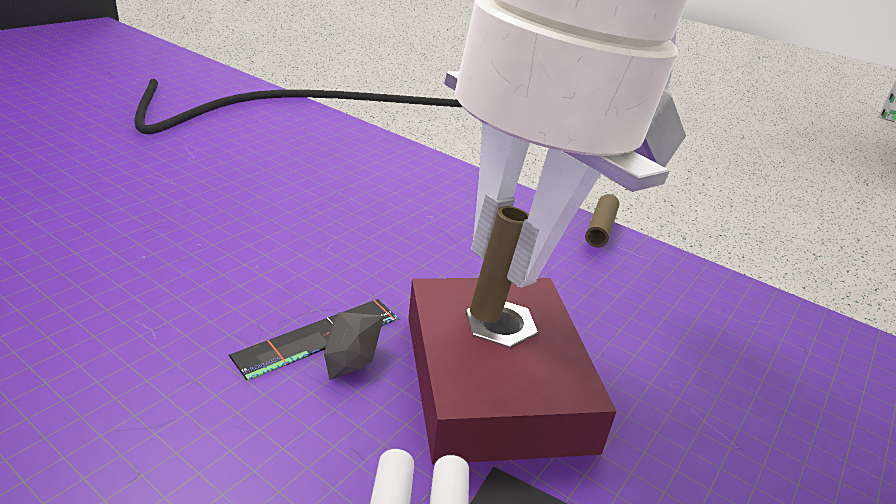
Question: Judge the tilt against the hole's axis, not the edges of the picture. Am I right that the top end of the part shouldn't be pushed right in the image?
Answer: Yes
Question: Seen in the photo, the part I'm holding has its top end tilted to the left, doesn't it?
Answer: No
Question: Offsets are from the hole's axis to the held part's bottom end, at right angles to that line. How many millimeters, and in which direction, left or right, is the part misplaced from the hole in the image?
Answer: 7.8 mm, left
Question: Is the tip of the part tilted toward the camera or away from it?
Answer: toward
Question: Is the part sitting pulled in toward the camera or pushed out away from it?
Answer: Pushed out away from the camera, 2.3 mm.
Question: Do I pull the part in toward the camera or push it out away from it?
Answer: Pull it in toward the camera, 2.3 mm.
